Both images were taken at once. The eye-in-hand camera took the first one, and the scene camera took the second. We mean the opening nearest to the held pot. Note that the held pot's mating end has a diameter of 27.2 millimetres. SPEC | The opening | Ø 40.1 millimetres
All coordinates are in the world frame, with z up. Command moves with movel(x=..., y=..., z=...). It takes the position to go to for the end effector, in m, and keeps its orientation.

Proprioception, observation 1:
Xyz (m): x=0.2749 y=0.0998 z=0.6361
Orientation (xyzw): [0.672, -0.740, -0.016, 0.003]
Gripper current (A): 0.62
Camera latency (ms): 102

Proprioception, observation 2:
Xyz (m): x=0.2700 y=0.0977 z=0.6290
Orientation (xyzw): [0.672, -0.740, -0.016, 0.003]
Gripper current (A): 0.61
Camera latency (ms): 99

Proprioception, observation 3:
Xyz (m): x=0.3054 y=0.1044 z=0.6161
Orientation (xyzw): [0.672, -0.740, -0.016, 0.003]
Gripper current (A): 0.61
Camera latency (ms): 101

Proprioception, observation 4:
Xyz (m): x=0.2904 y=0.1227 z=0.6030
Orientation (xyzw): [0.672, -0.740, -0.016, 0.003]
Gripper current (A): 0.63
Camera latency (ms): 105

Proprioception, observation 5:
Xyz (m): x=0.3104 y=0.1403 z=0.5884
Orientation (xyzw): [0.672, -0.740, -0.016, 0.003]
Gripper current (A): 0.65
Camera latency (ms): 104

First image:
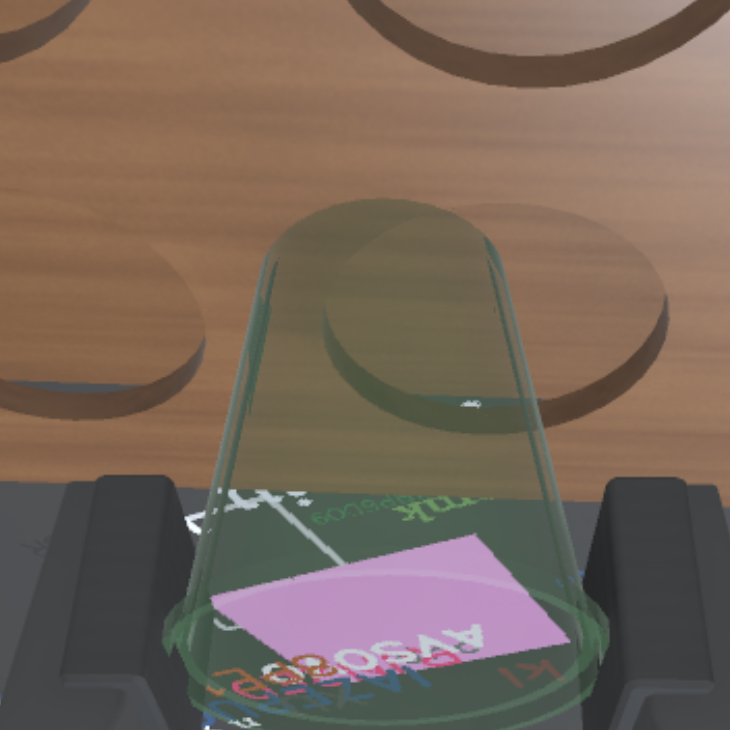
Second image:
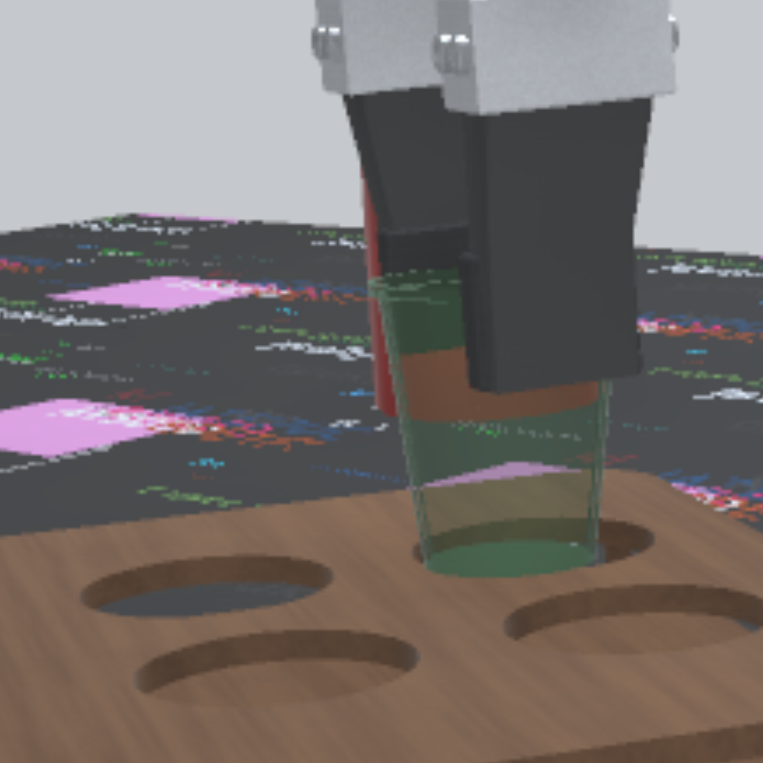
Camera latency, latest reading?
104 ms

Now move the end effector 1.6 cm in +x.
movel(x=0.3264, y=0.1403, z=0.5884)

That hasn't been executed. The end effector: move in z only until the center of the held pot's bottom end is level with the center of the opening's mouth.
movel(x=0.3104, y=0.1403, z=0.5875)
